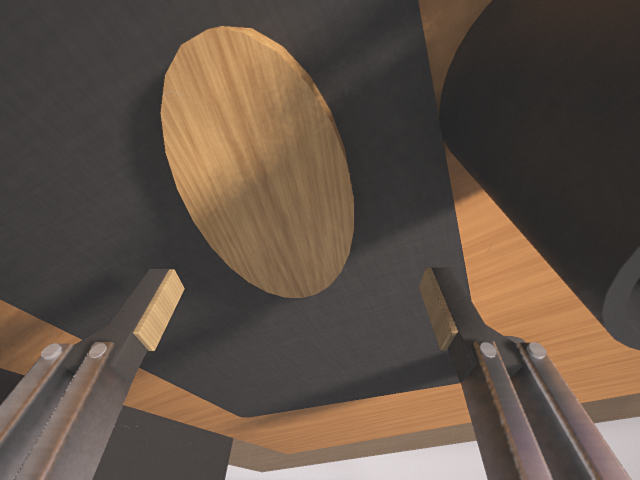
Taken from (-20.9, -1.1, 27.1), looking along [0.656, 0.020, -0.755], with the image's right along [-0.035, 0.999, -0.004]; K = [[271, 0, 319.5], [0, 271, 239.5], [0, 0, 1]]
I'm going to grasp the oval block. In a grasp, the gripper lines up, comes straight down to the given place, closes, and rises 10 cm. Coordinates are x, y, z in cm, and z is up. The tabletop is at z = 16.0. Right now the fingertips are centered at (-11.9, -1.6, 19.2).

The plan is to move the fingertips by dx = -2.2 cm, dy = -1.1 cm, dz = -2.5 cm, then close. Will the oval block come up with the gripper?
Yes.
